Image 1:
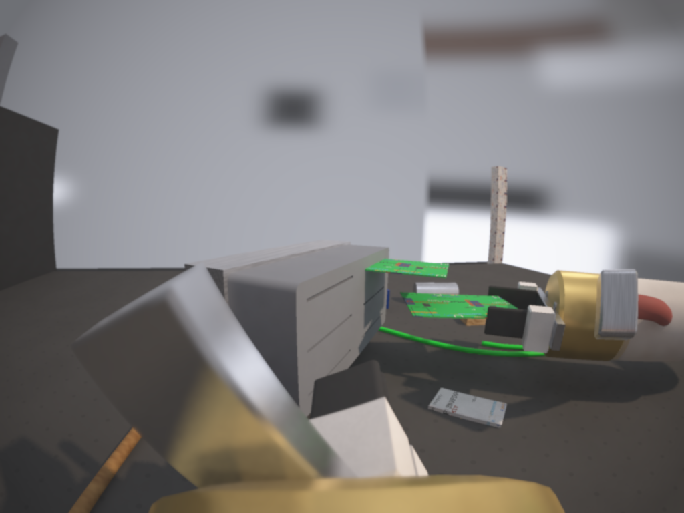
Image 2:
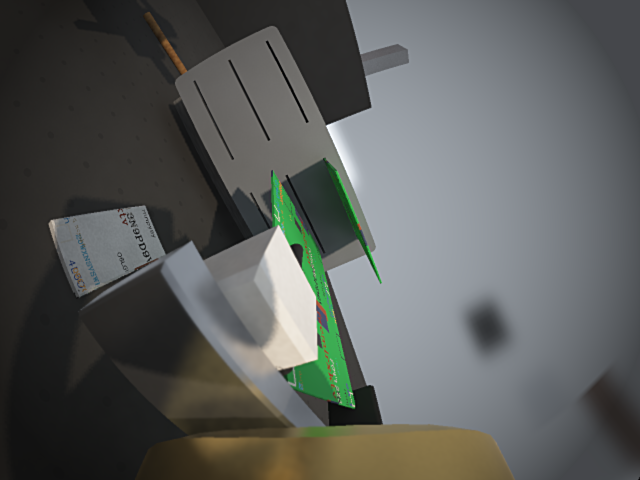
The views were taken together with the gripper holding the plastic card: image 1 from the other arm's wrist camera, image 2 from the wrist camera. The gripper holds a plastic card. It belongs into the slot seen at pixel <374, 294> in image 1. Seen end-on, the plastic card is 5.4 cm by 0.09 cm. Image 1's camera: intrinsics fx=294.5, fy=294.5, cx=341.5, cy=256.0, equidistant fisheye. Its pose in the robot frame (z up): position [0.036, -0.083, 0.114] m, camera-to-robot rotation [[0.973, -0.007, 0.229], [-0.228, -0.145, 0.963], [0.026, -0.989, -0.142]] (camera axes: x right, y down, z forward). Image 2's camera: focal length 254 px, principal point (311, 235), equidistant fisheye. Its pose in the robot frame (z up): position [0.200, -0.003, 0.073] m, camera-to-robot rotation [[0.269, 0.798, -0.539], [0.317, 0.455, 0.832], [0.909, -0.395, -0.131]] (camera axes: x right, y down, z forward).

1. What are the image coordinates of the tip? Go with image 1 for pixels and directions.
(405, 302)
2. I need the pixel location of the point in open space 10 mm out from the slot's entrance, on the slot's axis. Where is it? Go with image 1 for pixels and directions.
(387, 296)
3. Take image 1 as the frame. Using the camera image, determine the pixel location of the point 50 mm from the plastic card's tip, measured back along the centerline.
(472, 305)
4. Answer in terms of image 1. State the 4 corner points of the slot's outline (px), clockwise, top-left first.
(363, 303), (383, 286), (383, 287), (363, 305)
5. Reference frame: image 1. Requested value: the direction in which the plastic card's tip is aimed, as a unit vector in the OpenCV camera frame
[-1.00, -0.07, 0.03]
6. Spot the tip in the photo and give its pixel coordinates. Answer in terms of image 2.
(297, 213)
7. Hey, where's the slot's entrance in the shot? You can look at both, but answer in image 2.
(306, 216)
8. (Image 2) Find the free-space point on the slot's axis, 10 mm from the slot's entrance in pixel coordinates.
(306, 221)
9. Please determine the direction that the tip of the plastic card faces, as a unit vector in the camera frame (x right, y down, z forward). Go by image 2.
[-0.14, -0.66, 0.74]
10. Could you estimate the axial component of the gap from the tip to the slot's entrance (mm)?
25.4 mm
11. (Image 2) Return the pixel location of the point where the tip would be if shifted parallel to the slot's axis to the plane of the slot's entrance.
(298, 200)
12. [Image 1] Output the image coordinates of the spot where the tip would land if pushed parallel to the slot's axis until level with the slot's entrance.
(370, 298)
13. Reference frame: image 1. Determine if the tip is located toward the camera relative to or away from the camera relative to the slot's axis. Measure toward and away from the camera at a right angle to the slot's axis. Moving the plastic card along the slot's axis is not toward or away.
Toward
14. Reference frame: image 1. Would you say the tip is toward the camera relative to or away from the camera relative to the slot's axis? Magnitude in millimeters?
Toward, 10.1 mm
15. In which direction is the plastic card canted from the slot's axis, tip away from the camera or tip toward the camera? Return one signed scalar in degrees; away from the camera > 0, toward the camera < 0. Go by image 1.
-20
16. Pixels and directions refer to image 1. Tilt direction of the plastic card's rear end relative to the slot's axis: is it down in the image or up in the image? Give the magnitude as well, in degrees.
Up, 4°
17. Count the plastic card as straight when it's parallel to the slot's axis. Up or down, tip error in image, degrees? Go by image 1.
Down 4°
